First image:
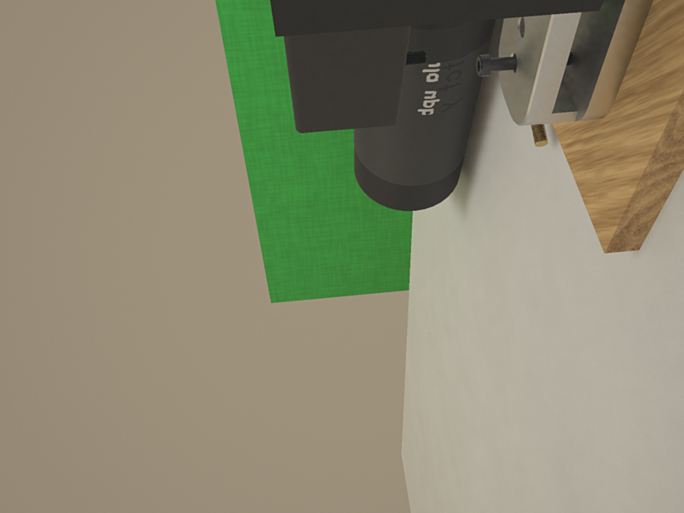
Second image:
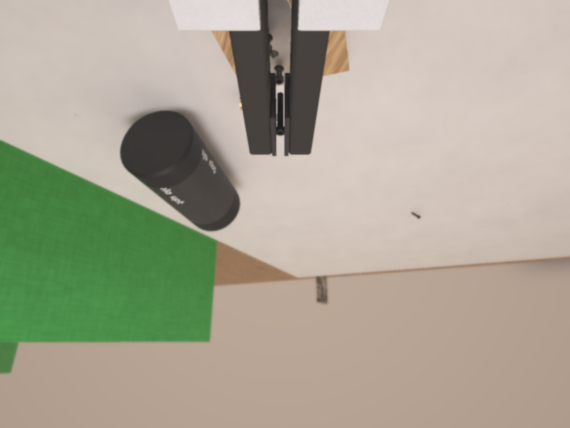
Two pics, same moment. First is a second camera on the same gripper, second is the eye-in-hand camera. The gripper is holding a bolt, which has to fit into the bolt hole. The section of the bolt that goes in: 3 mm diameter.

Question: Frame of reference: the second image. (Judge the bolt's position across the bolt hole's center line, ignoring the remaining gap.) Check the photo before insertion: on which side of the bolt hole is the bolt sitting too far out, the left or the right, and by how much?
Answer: The right, 3 mm
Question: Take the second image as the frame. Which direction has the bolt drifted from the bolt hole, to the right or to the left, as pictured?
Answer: It has drifted to the right.
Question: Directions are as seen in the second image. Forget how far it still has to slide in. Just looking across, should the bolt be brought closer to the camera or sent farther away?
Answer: closer
